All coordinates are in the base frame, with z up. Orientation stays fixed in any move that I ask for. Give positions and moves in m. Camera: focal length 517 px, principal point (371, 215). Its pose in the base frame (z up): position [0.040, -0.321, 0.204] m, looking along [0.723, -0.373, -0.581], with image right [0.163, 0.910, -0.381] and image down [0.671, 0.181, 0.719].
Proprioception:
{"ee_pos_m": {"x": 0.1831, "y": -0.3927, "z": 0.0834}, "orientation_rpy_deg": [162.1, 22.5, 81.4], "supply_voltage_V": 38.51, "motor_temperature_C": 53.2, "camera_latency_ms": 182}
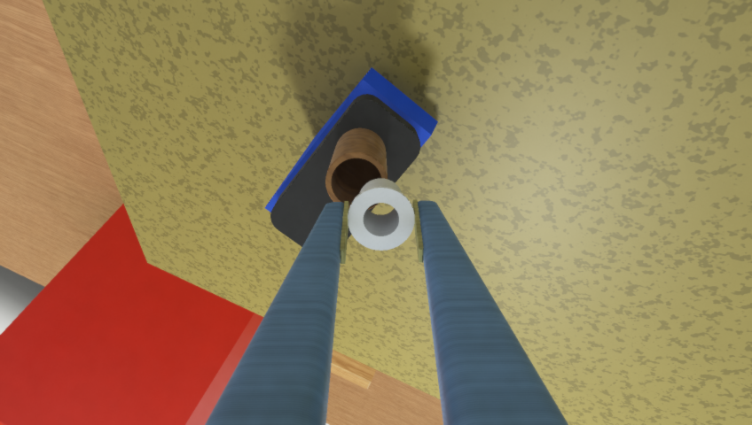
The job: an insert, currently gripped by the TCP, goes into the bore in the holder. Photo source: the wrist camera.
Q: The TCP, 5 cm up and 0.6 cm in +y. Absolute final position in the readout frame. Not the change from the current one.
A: {"x": 0.1831, "y": -0.3867, "z": 0.1334}

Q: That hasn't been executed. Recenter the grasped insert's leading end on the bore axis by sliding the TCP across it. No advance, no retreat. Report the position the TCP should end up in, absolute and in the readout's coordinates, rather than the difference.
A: {"x": 0.1754, "y": -0.4021, "z": 0.0839}
